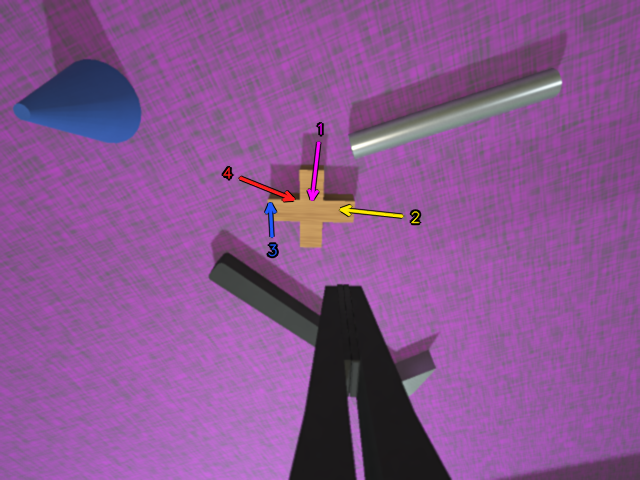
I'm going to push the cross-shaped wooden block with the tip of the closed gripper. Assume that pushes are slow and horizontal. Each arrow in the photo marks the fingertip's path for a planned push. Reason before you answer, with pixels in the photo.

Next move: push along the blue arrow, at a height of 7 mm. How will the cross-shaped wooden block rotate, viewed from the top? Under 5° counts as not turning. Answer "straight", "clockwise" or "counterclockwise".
Center of mass: (311, 207)
Path: (271, 236) to (270, 204)
Looking along the push, its line passes 38 mm left of the center of mass.
Pushing on the left turns it clockwise.
Answer: clockwise
